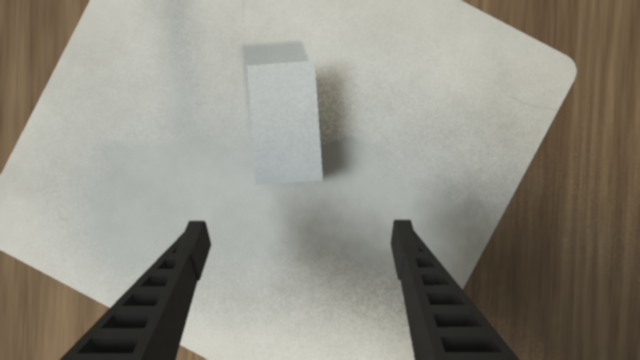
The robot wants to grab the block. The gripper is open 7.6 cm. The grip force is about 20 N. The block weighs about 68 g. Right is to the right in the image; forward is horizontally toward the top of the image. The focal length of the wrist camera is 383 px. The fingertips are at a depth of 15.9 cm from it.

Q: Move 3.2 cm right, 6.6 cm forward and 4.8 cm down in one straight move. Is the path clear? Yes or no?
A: No

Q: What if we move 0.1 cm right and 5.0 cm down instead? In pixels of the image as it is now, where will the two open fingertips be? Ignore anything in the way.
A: (237, 219) and (377, 218)

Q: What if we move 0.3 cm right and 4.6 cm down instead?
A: (240, 220) and (382, 219)
